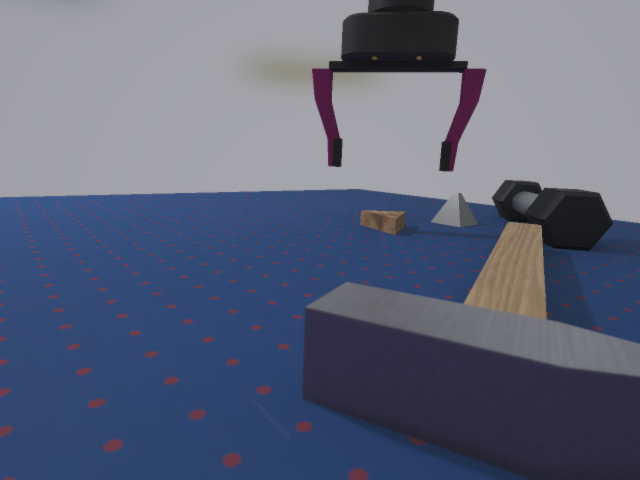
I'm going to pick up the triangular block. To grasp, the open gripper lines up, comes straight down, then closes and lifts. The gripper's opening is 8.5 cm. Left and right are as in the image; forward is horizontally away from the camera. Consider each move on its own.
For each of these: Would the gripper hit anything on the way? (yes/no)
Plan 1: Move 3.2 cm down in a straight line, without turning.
no
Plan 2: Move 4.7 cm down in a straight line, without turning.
no
